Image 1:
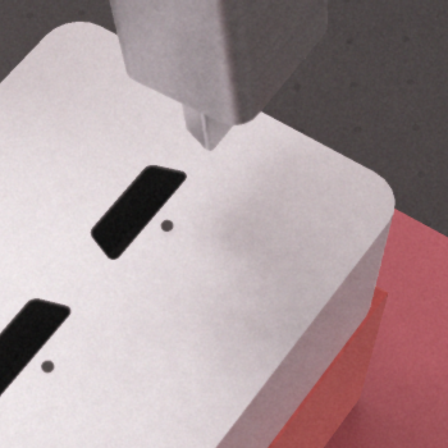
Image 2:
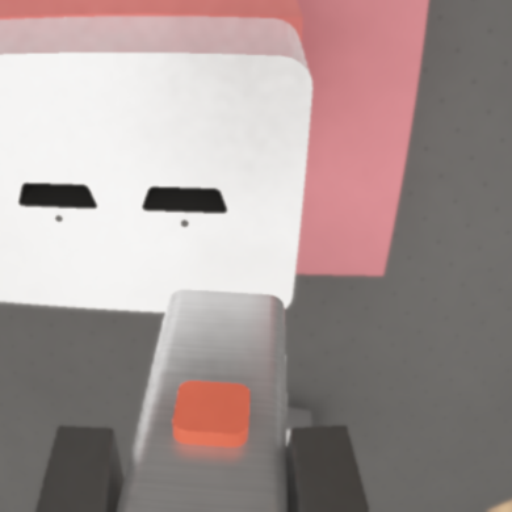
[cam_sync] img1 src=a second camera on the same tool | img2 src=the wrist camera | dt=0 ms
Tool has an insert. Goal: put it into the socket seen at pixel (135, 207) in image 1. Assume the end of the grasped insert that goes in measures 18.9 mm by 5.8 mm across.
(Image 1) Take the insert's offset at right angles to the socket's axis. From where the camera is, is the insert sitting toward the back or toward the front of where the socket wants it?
back
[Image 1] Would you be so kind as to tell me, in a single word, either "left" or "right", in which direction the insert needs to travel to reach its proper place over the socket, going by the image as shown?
left
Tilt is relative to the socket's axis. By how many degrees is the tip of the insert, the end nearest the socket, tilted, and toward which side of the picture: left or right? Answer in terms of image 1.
5° to the right
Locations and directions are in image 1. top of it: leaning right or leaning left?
left
